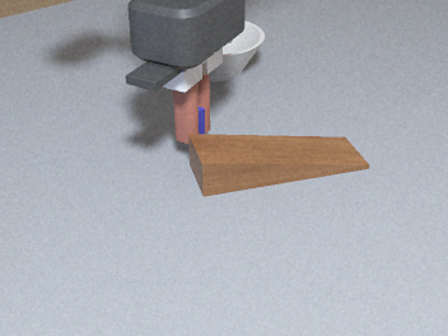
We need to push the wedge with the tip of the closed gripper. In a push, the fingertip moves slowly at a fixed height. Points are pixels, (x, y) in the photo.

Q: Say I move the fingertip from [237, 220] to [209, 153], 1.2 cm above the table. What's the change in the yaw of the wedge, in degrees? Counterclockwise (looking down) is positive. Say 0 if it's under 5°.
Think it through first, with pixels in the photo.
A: In the photo, it goes mostly up.
The center of mass is at [257, 159]. Projected to the push's height, it's at [257, 154].
The push's line passes left of the center of mass.
Pushing up, left of the center of mass, turns it clockwise.
Answer: -35
